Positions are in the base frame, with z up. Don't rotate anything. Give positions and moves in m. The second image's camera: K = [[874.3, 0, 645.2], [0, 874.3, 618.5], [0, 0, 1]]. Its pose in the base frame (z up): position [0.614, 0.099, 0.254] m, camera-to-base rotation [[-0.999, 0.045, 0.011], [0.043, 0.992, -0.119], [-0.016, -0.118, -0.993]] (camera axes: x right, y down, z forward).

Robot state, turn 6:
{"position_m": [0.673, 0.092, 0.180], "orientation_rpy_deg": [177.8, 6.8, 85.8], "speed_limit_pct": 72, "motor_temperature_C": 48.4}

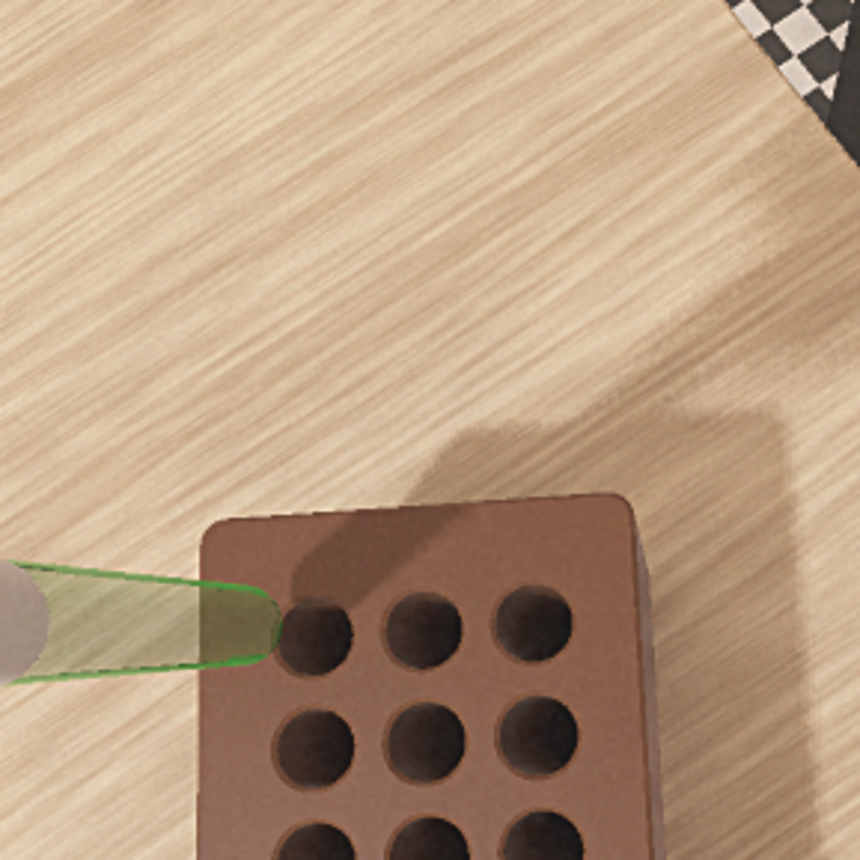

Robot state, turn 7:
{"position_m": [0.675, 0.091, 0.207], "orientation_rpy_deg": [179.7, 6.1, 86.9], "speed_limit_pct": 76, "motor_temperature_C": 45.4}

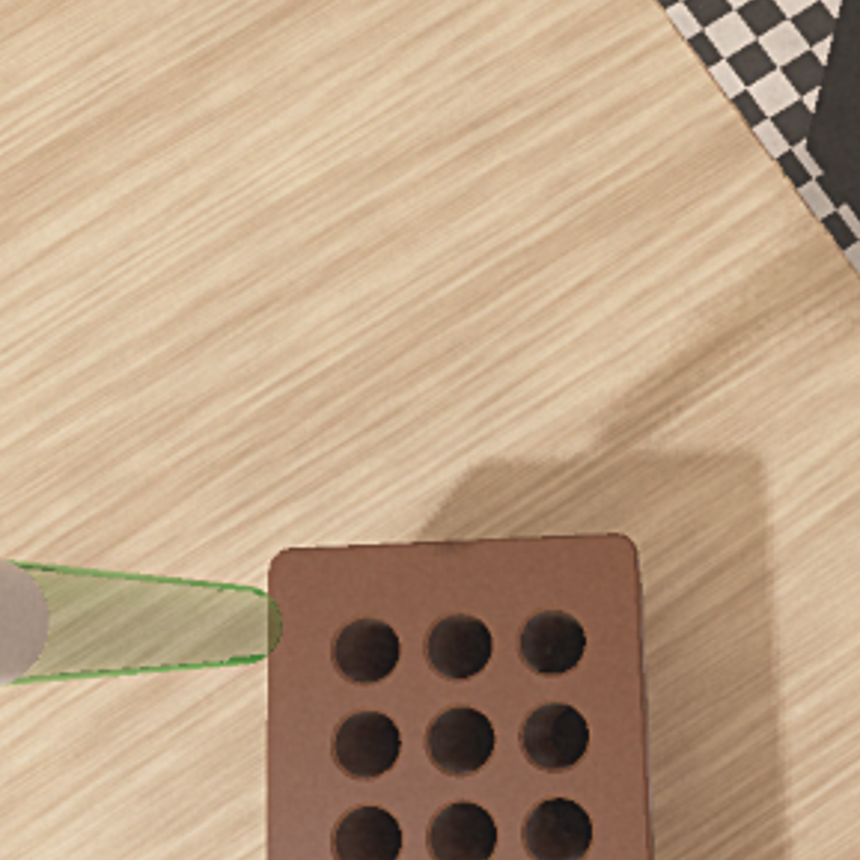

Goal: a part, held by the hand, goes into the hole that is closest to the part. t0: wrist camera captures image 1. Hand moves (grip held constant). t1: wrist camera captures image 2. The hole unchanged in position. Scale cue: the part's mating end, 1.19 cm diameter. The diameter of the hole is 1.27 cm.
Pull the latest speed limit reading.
76%
